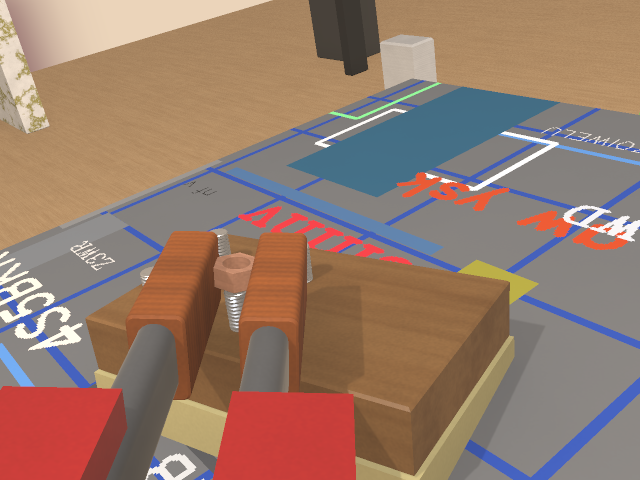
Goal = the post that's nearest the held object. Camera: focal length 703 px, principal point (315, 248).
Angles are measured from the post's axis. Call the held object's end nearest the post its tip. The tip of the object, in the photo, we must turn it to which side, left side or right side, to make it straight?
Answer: right
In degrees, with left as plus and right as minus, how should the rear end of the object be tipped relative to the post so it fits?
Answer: +6°
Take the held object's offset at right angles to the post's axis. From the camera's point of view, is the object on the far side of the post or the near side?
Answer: The near side
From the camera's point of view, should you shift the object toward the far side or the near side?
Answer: The far side
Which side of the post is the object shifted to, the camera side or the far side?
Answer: The camera side, 1 mm.
